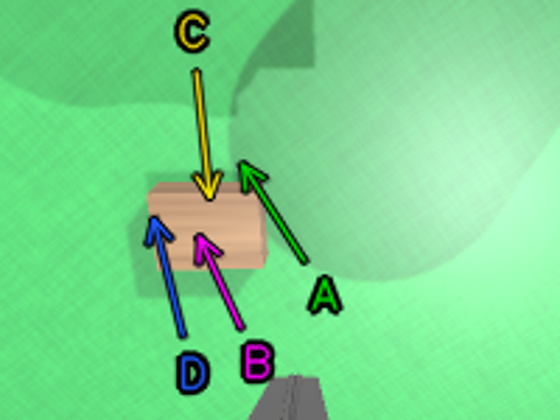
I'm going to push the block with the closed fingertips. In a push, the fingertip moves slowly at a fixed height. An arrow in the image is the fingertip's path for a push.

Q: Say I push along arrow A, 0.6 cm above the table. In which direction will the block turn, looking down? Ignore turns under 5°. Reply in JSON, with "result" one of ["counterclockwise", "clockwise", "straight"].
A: {"result": "counterclockwise"}
